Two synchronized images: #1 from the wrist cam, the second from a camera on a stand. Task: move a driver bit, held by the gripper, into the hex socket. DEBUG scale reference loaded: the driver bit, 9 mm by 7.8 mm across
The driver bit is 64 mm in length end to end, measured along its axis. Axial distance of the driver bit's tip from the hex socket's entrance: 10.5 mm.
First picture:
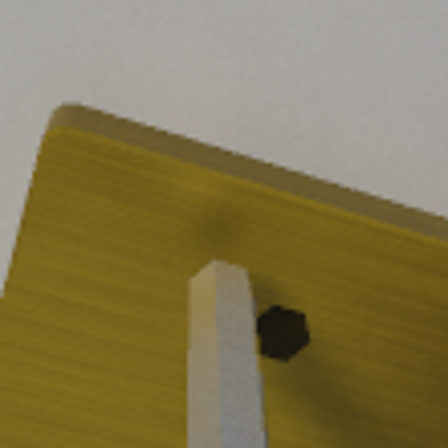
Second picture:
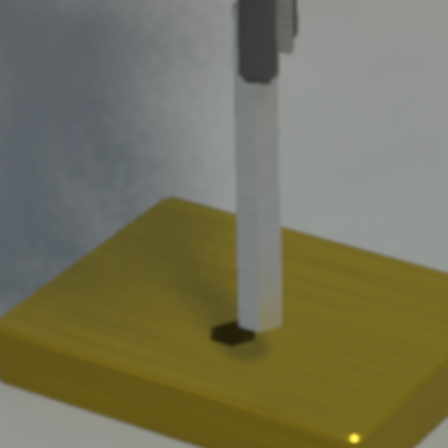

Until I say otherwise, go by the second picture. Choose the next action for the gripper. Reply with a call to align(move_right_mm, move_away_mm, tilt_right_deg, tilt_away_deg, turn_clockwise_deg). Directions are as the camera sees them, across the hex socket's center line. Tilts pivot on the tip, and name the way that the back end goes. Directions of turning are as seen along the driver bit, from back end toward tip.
align(-5.3, 14.4, -1, 0, 0)
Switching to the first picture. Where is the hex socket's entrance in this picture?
(279, 333)
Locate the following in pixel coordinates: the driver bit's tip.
(221, 288)
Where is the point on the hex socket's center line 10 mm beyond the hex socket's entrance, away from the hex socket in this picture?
(285, 366)
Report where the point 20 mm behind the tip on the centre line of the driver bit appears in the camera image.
(225, 359)
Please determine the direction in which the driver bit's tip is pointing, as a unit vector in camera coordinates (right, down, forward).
[-0.04, -0.48, 0.88]
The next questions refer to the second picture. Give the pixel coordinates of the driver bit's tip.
(260, 322)
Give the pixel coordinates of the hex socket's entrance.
(232, 333)
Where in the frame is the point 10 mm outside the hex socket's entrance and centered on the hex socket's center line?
(230, 287)
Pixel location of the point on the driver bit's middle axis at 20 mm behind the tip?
(258, 226)
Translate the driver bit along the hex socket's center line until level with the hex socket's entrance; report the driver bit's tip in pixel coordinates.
(262, 371)
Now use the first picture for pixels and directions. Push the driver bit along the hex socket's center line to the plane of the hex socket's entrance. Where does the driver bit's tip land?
(218, 257)
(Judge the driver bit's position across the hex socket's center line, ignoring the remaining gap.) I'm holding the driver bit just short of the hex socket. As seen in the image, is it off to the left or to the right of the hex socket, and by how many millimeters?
To the left, 7.2 mm
